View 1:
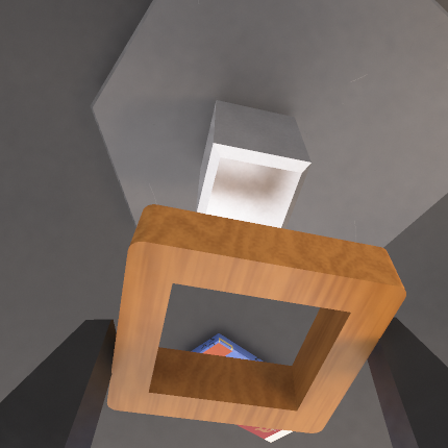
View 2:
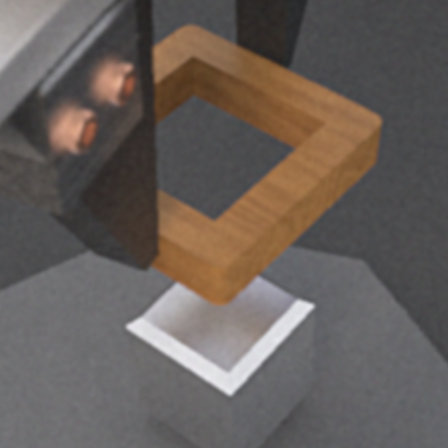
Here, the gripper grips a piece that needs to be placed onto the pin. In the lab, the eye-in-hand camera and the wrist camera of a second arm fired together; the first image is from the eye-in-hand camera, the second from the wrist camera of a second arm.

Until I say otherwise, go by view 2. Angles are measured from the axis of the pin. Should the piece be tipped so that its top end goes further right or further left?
left
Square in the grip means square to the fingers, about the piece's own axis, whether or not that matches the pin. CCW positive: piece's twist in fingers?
-13.7°
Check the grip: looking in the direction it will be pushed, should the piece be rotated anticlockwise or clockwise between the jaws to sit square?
It should be rotated anticlockwise between the jaws.
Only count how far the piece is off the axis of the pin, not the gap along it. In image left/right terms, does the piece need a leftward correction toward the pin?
No
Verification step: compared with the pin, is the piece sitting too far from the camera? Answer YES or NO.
YES
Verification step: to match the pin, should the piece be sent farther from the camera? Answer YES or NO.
NO
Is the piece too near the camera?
No
